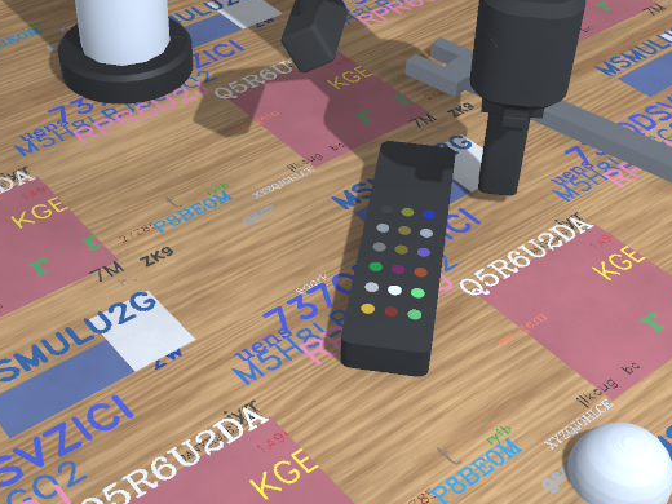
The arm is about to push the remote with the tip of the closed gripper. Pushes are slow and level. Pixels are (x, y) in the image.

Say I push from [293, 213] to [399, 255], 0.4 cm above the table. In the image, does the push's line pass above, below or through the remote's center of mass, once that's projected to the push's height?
Through it

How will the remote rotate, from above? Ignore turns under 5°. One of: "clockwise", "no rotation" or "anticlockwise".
no rotation
